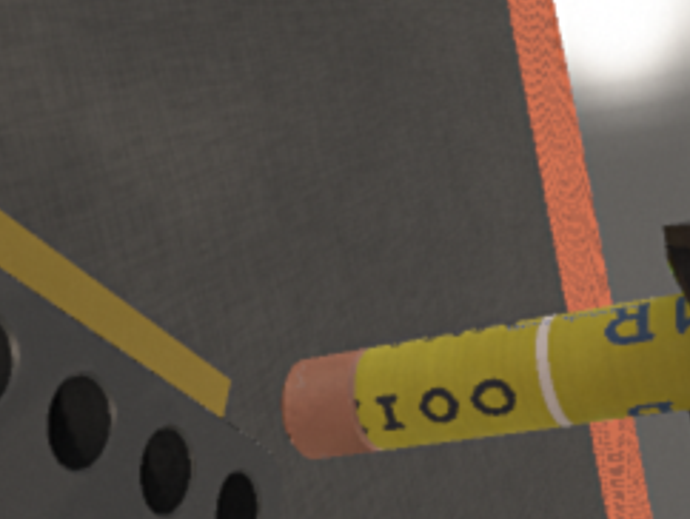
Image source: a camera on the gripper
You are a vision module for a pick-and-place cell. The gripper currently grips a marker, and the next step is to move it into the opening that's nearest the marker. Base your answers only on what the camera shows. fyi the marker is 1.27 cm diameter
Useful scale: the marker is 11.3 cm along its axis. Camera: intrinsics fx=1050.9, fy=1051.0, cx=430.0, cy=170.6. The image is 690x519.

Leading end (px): (304, 409)
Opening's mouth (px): (83, 422)
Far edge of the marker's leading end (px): (326, 408)
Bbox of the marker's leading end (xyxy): [281, 368, 326, 451]
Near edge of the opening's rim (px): (50, 424)
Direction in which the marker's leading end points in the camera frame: [-0.89, 0.22, 0.40]
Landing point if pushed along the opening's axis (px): (83, 423)
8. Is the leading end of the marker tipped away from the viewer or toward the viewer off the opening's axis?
Away
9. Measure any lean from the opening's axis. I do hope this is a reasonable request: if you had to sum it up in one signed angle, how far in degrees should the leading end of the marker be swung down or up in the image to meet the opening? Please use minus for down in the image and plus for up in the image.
+4°
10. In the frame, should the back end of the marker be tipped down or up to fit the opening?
down
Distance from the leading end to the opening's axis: 0 mm
